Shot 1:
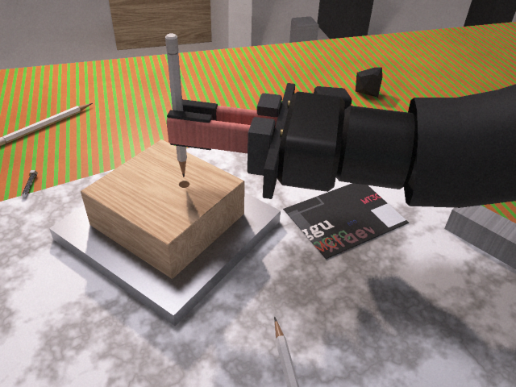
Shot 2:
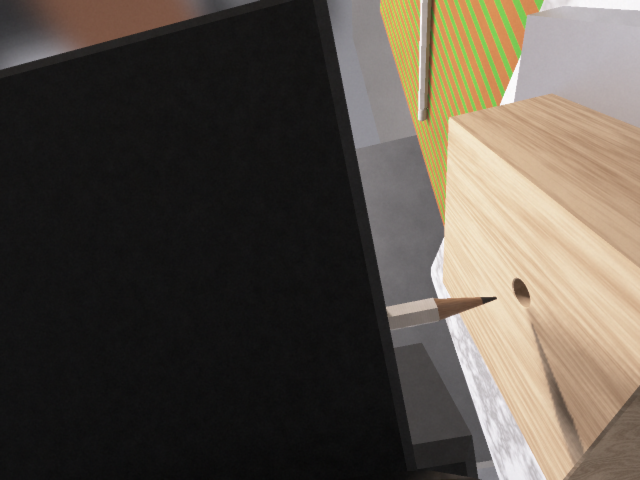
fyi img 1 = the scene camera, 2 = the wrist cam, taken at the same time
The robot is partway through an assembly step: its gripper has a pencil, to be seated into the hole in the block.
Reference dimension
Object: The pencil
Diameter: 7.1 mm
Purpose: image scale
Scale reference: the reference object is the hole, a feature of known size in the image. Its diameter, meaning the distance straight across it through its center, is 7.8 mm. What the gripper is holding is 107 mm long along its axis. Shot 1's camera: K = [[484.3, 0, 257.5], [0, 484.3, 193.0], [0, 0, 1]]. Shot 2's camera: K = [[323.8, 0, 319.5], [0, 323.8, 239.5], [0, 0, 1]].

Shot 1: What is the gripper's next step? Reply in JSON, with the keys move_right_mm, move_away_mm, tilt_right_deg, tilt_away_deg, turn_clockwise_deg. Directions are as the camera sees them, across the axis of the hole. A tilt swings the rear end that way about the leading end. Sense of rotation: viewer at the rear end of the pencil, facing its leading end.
{"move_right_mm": -0.1, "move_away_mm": 0.0, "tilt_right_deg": 0, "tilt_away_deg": 0, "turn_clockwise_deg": 0}
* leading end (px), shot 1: (183, 177)
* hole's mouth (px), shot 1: (184, 184)
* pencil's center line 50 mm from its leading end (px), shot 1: (178, 118)
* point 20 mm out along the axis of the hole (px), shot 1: (182, 162)
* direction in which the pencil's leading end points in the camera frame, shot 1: [-0.03, 0.75, 0.66]
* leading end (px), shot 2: (496, 297)
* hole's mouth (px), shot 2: (520, 293)
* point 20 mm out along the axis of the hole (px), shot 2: (446, 307)
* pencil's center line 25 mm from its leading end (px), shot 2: (404, 315)
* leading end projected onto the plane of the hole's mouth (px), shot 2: (521, 293)
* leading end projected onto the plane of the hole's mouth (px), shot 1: (184, 184)
